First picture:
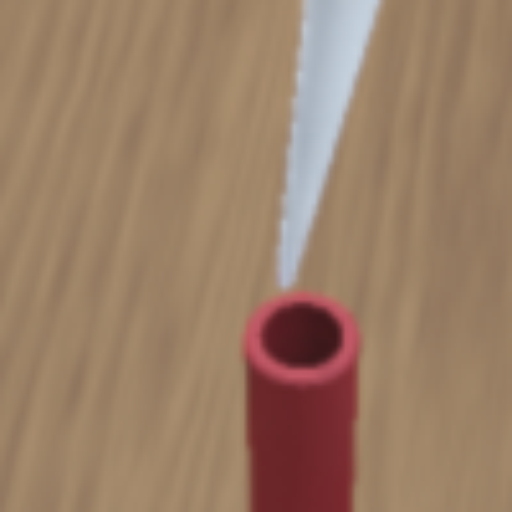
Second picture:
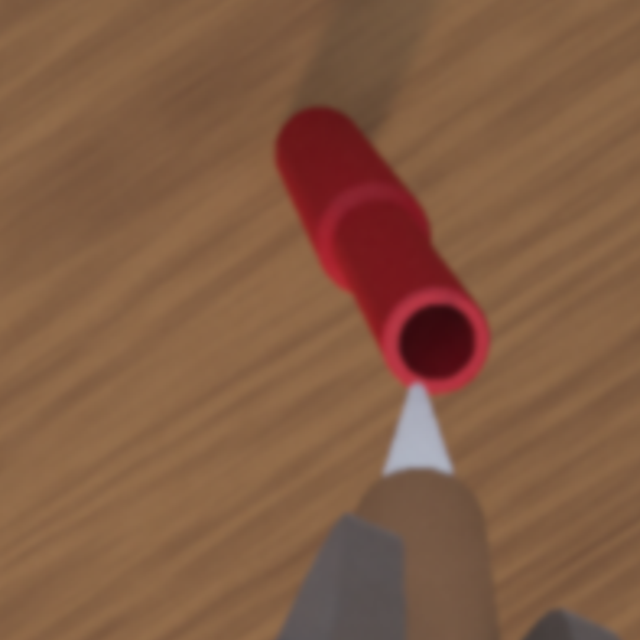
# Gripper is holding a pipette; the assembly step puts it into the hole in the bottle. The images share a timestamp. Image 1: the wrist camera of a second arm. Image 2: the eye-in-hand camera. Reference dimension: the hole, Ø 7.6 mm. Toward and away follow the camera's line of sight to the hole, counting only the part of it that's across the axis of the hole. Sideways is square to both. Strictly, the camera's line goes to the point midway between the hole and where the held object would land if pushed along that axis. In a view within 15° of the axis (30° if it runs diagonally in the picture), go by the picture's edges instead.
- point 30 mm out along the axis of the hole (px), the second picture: (494, 434)
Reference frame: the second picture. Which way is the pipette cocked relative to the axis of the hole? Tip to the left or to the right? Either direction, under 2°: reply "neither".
right
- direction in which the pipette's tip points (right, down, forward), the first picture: [-0.13, 0.57, 0.81]
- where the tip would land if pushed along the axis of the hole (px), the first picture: (284, 297)
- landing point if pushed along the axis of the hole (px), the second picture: (414, 384)
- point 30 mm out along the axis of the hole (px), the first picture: (303, 110)
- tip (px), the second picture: (417, 391)
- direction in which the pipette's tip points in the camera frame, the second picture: [0.00, -0.27, 0.96]
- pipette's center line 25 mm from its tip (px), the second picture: (418, 456)
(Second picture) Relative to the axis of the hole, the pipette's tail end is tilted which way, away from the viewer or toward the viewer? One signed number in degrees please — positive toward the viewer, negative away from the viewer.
7
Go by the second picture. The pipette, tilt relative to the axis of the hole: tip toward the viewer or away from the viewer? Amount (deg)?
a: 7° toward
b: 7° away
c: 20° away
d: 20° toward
b
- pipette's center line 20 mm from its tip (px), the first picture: (316, 124)
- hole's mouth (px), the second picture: (437, 342)
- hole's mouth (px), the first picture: (302, 335)
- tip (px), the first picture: (284, 282)
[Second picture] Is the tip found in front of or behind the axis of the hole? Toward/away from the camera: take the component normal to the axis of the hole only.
behind
